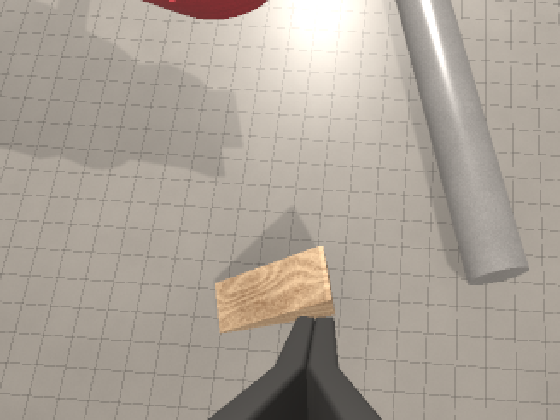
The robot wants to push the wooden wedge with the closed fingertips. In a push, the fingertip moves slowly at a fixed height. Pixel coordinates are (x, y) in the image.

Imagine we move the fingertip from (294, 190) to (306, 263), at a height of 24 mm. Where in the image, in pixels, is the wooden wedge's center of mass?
(288, 291)

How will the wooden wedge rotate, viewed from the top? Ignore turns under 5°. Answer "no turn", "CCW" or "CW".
CW
